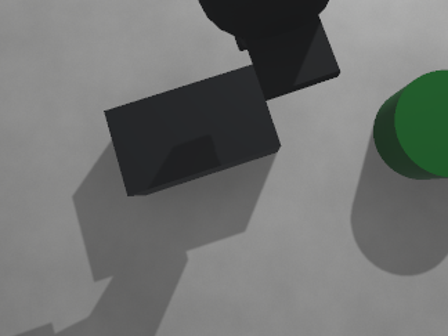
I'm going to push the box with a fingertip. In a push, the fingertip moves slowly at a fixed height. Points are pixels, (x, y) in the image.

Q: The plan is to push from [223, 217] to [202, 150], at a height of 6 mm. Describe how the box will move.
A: It slides along with almost no turn.
